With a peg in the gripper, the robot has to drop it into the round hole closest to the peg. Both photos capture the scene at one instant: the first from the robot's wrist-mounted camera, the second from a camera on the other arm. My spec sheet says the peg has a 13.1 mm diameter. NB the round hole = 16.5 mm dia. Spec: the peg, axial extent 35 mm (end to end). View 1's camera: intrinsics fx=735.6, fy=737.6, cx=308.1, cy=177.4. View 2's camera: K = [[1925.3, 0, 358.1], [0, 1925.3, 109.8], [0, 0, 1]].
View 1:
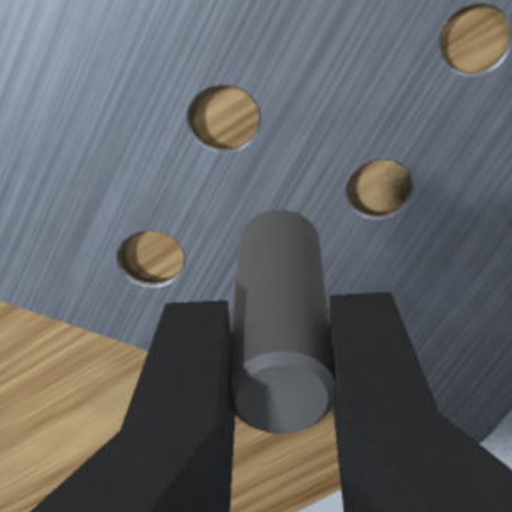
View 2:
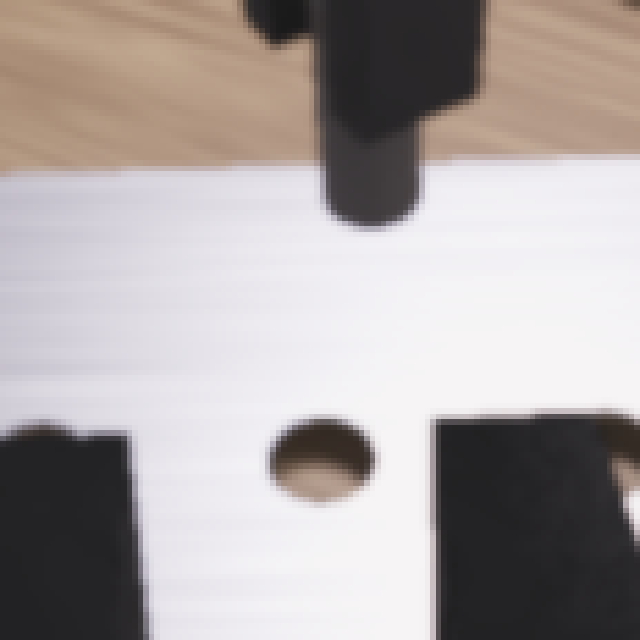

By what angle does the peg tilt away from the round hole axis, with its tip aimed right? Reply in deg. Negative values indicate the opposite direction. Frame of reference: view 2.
+1.0

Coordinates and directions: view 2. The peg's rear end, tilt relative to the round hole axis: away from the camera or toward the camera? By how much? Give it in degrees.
away, 2.3 degrees

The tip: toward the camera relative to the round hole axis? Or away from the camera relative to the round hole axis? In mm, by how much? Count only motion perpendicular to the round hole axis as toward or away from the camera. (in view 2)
toward, 6.7 mm

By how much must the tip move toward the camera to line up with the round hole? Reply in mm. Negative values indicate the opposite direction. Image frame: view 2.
-6.7
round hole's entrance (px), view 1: (224, 119)
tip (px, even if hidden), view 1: (279, 241)
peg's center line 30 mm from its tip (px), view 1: (281, 370)
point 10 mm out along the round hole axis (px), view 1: (223, 137)
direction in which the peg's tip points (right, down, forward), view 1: [-0.05, -0.46, 0.89]
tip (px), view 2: (372, 202)
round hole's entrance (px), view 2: (322, 459)
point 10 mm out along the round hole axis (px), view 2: (319, 417)
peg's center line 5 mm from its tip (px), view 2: (371, 173)
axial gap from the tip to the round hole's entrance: 61.0 mm
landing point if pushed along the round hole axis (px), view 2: (378, 493)
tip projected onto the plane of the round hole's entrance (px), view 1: (265, 101)

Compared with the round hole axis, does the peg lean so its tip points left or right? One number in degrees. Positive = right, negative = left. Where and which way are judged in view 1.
+2.5

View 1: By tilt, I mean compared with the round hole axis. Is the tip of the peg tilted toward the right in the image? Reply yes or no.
yes
